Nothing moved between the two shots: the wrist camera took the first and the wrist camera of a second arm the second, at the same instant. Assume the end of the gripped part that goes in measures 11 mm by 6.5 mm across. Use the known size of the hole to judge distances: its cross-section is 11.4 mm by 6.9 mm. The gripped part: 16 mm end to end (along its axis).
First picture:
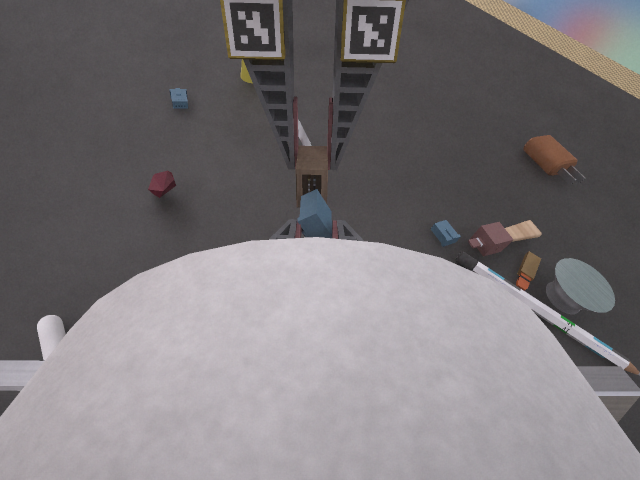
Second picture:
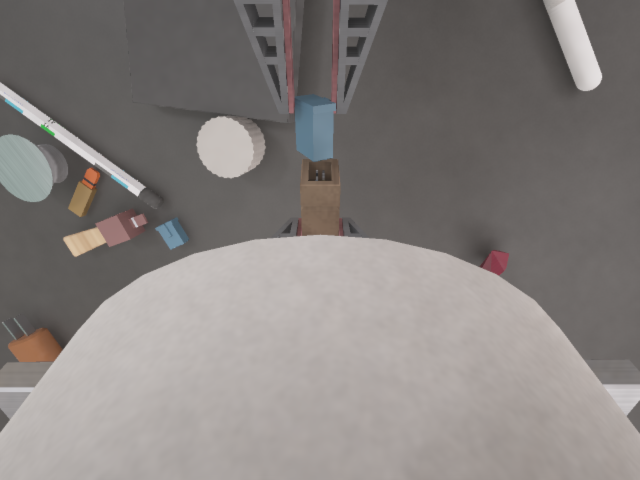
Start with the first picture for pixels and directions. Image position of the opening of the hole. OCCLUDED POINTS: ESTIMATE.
(311, 189)
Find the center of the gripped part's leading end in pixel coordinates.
(316, 203)
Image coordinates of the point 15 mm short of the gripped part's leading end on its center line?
(316, 229)
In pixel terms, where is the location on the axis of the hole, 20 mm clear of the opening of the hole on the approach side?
(310, 218)
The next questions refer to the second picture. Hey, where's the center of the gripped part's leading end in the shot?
(314, 154)
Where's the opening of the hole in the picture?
(320, 171)
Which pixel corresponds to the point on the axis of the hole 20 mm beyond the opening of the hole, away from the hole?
(320, 103)
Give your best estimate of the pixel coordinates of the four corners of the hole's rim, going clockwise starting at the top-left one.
(309, 162), (331, 162), (332, 180), (308, 180)
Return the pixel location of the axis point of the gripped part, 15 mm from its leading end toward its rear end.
(313, 102)
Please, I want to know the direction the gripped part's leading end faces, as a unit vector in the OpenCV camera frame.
[0.00, 0.83, 0.56]
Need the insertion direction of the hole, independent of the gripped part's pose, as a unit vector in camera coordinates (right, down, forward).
[0.00, 0.77, 0.64]
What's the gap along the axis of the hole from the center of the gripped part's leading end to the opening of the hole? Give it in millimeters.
3.4 mm
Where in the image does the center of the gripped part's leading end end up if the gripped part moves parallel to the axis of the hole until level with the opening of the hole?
(314, 164)
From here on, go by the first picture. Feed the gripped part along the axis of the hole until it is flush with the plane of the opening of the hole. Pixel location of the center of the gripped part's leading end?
(316, 198)
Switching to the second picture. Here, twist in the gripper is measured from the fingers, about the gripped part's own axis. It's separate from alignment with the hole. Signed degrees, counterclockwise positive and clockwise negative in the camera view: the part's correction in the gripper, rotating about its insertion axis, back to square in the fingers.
-30°
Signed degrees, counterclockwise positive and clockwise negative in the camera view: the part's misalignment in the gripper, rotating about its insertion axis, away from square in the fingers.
30°
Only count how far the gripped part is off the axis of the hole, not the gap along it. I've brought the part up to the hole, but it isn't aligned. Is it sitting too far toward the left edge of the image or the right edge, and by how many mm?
The left edge, 1.8 mm
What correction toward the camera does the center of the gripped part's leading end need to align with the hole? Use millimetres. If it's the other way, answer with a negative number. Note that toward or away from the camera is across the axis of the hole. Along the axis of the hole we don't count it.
4.0
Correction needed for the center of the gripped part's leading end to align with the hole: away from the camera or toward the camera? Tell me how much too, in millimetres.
toward, 4.0 mm
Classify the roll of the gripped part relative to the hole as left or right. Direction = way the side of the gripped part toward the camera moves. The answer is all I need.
right
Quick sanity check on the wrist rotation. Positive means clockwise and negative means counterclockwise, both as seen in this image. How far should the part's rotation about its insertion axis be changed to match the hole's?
30°
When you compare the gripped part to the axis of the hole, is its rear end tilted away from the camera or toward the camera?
away
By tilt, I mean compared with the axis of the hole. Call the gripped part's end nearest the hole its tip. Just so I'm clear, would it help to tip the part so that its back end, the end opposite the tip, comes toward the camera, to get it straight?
Yes
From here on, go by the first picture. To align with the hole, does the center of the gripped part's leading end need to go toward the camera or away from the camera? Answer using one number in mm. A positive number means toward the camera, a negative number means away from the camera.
3.9
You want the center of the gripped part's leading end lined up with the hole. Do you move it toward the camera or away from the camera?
toward
